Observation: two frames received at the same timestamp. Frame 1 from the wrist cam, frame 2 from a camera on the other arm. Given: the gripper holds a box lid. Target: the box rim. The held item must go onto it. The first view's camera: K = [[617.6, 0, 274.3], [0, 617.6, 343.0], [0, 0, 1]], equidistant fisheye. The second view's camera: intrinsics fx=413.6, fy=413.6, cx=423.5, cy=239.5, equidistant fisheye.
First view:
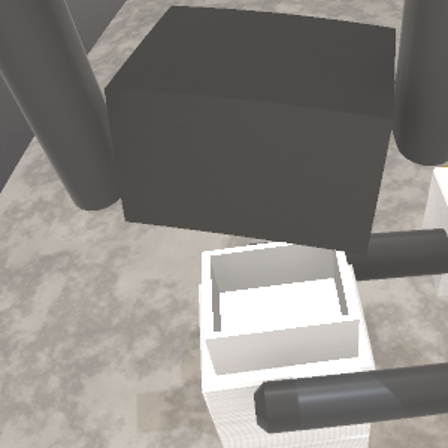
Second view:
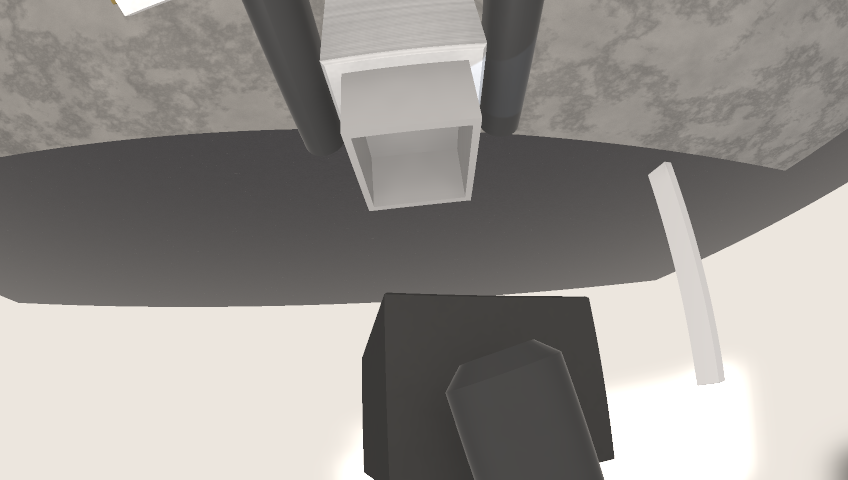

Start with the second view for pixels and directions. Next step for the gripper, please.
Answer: Swing the box lid's tail end 2° right and 8° away from the camera, pivoting on its leading end. Turn it 15° counterclockwise, as seen from its tail end. Shift the box lid 3.0 mm left. Then slide it straight on.
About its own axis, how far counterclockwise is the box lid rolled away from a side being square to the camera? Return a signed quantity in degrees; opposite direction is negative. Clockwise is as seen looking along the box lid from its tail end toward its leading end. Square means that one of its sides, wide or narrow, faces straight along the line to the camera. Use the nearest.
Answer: -18
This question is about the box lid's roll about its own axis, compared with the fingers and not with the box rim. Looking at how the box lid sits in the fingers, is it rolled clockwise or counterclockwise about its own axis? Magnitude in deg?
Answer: Clockwise, 15°
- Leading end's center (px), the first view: (260, 179)
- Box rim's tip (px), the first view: (276, 283)
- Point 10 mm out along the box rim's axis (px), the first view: (270, 241)
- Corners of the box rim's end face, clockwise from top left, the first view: (201, 252), (340, 233), (359, 319), (204, 339)
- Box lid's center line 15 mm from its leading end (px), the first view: (264, 77)
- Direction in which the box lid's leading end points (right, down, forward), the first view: [-0.04, 0.60, 0.80]
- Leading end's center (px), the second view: (456, 333)
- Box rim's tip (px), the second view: (416, 171)
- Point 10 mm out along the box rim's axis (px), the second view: (422, 231)
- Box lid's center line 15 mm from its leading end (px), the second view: (465, 445)
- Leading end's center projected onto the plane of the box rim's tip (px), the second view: (435, 170)
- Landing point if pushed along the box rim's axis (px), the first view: (277, 298)
